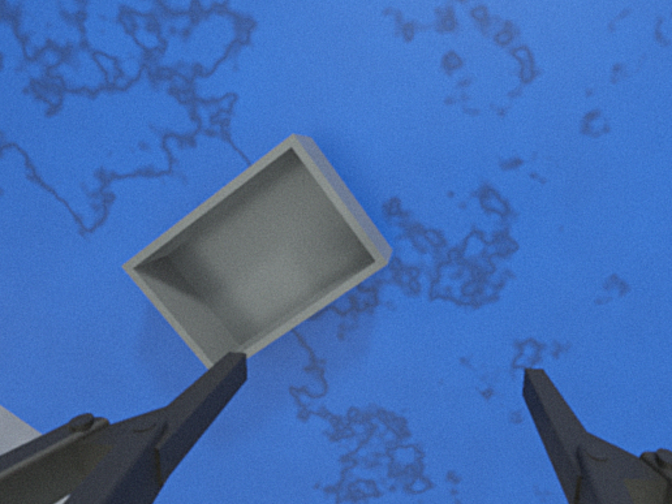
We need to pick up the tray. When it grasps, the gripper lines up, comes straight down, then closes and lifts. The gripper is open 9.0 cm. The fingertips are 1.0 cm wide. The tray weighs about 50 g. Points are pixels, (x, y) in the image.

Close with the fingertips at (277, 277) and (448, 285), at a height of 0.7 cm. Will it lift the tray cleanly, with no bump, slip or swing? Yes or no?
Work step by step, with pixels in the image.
Way in: clear.
The fingers overlap it by 2.1 cm from their tips.
Width at the pads: 1.8 cm
Once gripped, the pads press on it head-on.
Weight: about 50 g
Center of mass: (267, 255), 4.0 cm horizontally from the middle of where it's gripped
The pads can hold that.
Answer: Yes
